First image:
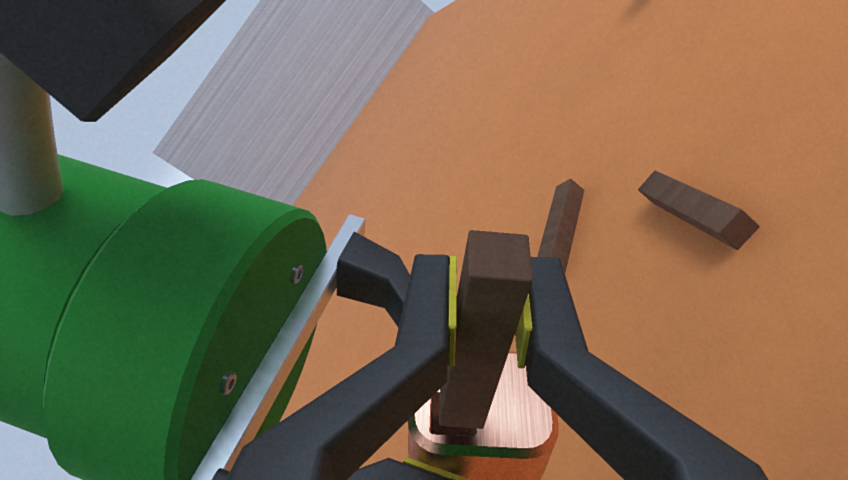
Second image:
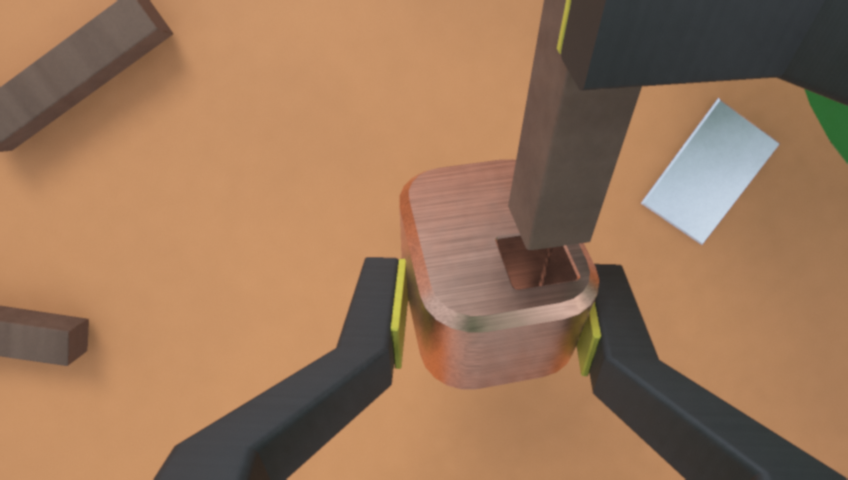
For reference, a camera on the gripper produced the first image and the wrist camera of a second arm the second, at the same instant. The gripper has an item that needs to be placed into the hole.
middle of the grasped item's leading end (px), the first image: (461, 406)
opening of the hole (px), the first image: (453, 413)
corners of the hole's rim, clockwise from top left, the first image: (431, 392), (474, 394), (475, 435), (430, 433)
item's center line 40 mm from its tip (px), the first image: (489, 293)
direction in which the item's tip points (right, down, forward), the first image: [-0.07, 0.67, 0.74]
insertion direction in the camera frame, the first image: [-0.01, 0.70, 0.71]
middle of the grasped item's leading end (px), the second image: (548, 223)
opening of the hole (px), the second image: (536, 257)
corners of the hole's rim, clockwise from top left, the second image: (496, 237), (556, 228), (579, 278), (514, 288)
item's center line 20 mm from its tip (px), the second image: (577, 104)
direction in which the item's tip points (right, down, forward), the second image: [-0.02, 0.69, 0.72]
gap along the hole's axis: 5.7 mm
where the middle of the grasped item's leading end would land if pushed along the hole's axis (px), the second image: (541, 248)
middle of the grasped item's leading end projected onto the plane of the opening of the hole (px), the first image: (459, 419)
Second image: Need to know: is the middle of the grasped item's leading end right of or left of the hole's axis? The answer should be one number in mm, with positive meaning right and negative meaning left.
0.5
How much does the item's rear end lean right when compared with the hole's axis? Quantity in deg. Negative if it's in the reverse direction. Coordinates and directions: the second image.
0
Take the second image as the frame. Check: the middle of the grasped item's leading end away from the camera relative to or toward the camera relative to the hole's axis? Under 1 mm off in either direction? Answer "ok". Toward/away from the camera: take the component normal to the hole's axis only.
away
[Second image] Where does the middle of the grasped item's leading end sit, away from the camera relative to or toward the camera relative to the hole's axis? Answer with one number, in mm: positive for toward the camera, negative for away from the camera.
-2.0
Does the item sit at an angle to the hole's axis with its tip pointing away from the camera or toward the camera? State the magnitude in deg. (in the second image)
toward, 4°
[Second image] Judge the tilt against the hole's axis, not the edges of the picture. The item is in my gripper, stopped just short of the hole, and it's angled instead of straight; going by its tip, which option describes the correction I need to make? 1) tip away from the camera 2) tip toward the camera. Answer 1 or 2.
1
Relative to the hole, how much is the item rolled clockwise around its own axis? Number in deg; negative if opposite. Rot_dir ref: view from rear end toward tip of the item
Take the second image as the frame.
0
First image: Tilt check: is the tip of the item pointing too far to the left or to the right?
left
